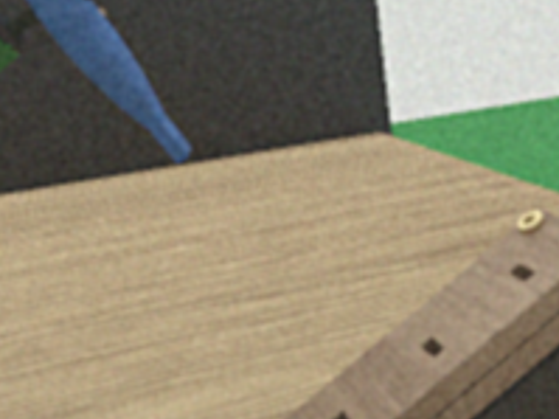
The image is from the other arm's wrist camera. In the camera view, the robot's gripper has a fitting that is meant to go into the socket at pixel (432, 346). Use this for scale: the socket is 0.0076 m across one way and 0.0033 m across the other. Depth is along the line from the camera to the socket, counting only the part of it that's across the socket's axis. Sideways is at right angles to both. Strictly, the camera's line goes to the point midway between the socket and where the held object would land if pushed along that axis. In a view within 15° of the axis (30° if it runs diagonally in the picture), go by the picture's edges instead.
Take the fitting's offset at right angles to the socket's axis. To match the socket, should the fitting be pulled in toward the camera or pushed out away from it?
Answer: Pulled in

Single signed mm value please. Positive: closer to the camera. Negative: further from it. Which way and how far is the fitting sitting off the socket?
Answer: -17.3

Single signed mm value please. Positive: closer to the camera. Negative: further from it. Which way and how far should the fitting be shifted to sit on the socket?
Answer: 17.3

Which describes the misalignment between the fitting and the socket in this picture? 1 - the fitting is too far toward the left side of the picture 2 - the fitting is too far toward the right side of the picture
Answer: 1

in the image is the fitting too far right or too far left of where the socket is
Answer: too far left

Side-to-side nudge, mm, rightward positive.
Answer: 16.9 mm
